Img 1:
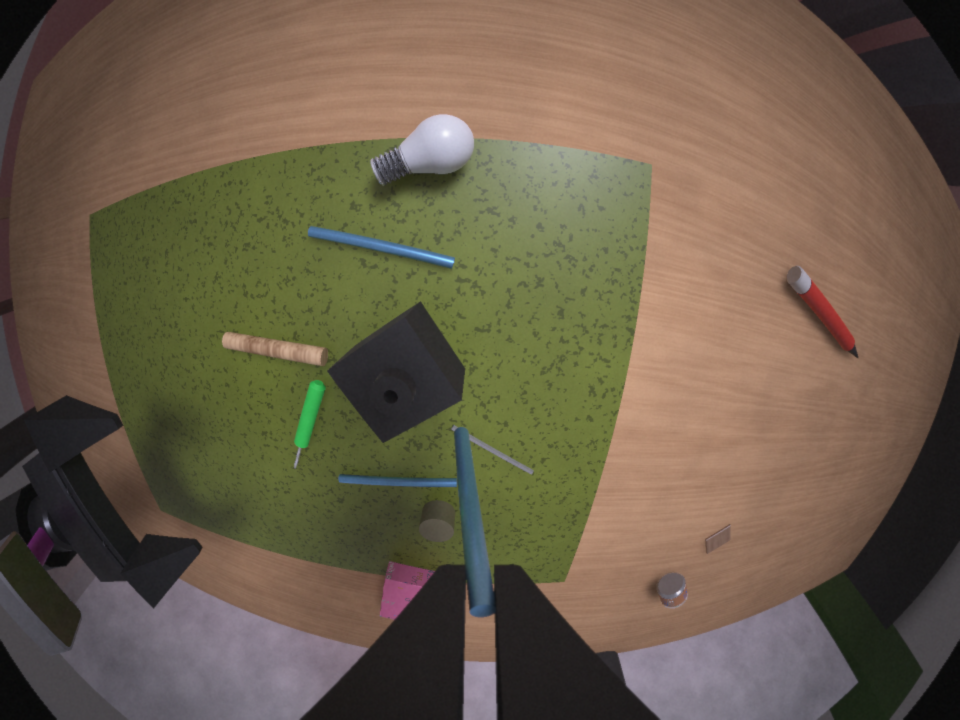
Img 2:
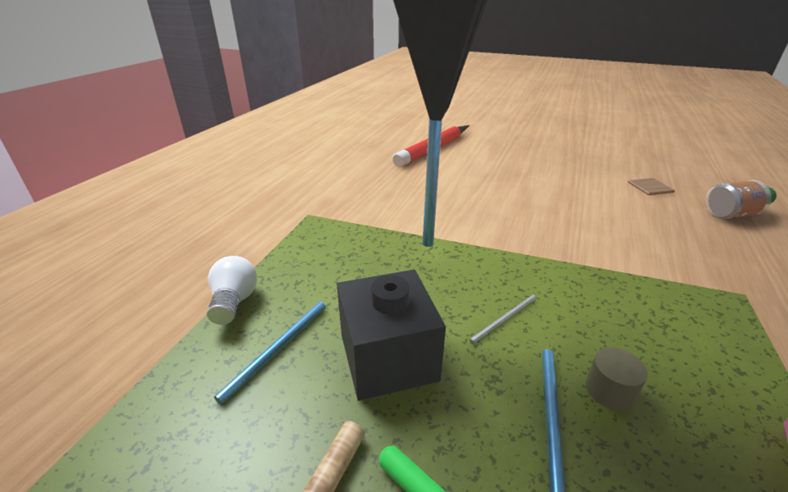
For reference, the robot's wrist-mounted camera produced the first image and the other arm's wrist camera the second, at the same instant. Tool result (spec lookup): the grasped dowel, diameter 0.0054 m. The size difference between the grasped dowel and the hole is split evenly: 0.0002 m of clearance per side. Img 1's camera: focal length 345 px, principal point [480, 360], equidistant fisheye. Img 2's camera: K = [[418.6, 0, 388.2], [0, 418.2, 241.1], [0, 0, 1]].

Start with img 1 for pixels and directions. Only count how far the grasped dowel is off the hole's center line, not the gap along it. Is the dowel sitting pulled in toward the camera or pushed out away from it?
Pushed out away from the camera, 1.9 mm.
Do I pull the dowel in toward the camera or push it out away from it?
Pull it in toward the camera, 1.9 mm.
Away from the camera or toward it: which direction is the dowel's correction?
Toward the camera.
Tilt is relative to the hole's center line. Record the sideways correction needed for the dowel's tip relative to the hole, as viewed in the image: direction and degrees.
Right, 5°
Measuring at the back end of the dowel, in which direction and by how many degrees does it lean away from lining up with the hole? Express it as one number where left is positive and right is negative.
-5°
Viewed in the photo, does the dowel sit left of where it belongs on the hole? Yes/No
No
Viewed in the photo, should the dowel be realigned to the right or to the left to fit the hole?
Left
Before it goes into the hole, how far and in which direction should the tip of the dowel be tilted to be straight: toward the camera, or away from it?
3° toward the camera
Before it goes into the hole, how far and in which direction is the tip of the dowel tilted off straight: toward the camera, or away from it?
3° away from the camera
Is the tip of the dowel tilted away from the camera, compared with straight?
Yes
